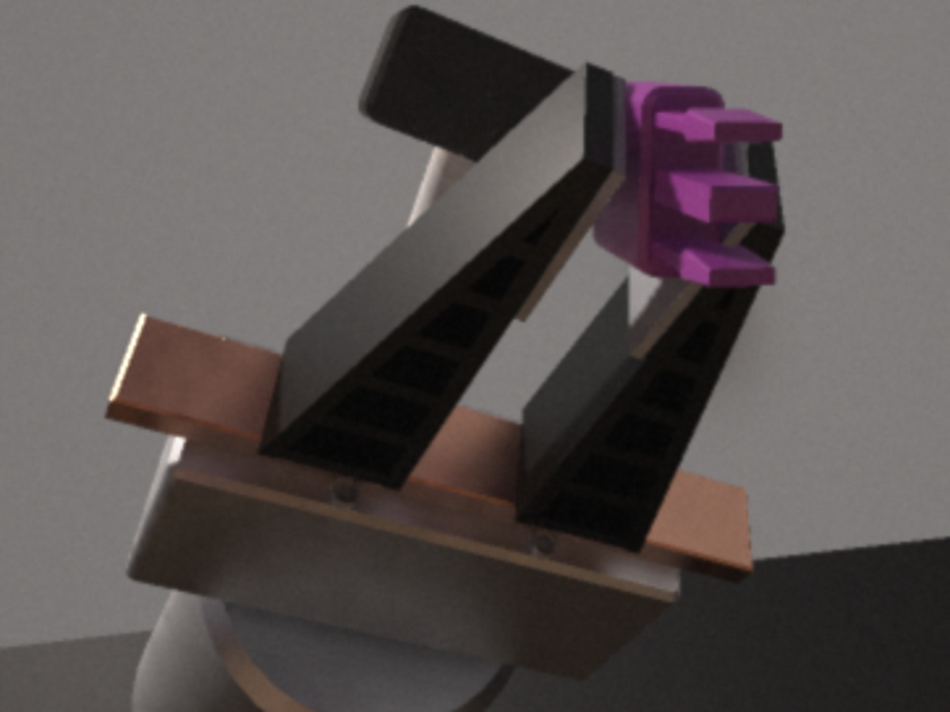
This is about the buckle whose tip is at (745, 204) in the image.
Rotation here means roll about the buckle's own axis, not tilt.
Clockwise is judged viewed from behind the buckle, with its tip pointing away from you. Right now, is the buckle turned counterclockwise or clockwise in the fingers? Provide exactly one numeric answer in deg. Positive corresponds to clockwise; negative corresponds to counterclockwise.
20
